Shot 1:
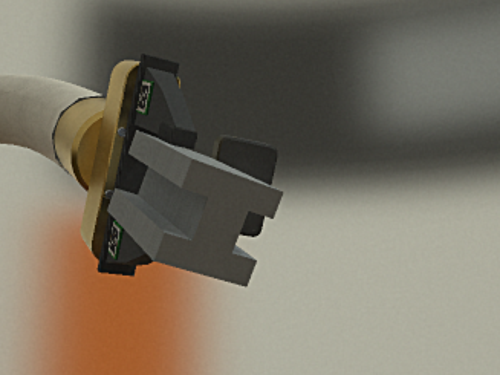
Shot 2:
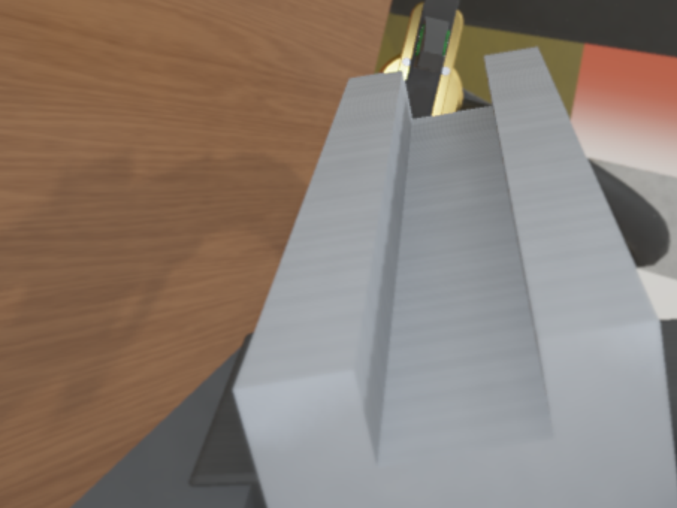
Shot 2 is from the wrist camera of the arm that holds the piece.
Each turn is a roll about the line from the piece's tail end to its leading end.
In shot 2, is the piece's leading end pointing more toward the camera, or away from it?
Away

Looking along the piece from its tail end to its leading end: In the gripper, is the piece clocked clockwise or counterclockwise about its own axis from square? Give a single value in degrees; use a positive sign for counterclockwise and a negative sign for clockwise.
9

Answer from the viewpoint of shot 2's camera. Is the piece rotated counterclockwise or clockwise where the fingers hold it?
Counterclockwise

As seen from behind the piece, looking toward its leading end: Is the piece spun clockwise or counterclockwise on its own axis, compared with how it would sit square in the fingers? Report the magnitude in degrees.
9° counterclockwise

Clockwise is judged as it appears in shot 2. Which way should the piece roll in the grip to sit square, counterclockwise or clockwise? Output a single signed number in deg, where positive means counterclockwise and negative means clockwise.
-9
